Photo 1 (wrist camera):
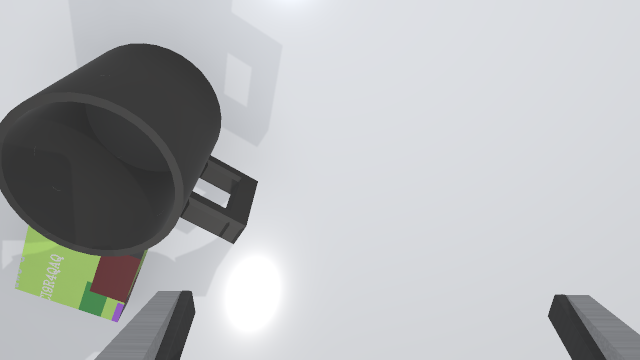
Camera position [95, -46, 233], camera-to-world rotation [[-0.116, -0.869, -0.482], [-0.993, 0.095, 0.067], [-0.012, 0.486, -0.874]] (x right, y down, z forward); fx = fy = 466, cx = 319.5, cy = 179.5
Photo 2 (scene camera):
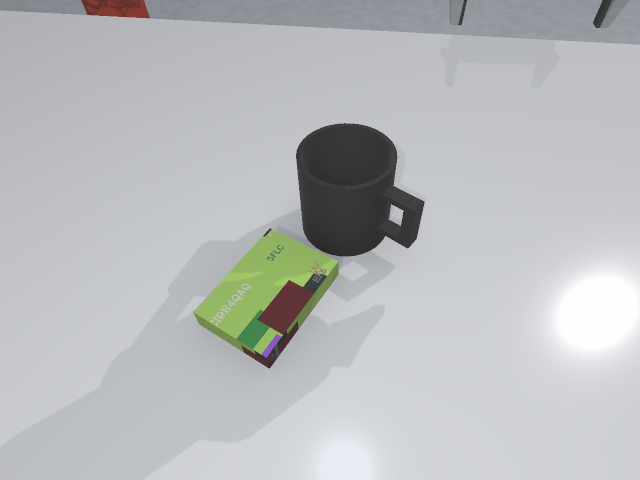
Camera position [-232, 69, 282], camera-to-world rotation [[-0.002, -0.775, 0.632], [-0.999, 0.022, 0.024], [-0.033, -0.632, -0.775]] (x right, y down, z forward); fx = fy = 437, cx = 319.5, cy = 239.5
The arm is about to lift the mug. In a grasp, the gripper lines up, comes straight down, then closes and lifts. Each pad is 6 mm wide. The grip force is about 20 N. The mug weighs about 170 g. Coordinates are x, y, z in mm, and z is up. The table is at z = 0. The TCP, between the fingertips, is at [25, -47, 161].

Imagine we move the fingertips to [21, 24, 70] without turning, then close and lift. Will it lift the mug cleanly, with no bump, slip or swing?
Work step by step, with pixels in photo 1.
Open fingertips: [76, 159] and [264, 160]
Their height above the table: 70 mm
Way in: clear.
The fingers overlap it by 5 mm from their tips.
Width at the pads: 4 mm
Once gripped, the pads press on it head-on.
Weight: about 170 g
Center of mass: [142, 143], 31 mm horizontally from the middle of where it's gripped
The pads can hold that.
Answer: Yes

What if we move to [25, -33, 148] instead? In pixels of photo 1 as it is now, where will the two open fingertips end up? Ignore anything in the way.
[148, 268] and [465, 271]

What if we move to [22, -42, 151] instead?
[183, 283] and [506, 286]
